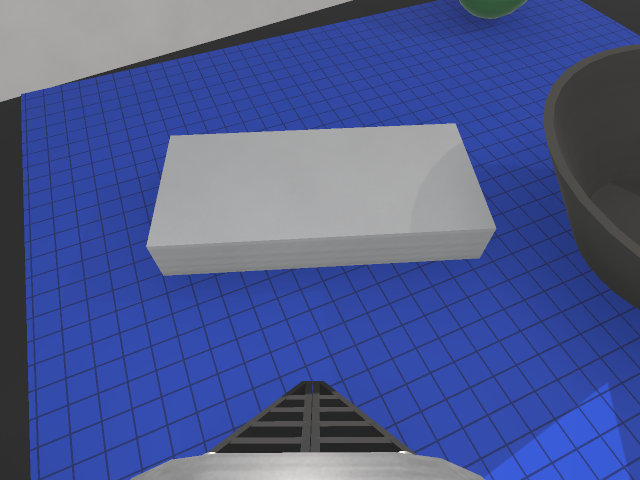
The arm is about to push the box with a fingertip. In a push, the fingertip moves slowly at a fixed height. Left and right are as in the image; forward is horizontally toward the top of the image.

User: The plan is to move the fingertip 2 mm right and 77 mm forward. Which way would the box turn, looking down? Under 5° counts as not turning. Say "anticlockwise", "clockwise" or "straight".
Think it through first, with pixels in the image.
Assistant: The push goes from (312, 386) to (318, 204).
In the image, it goes mostly up.
The center of mass is at (318, 194).
The push's line passes through the center of mass.
Pushing up, through the center of mass, slides it with almost no turn.
Answer: straight
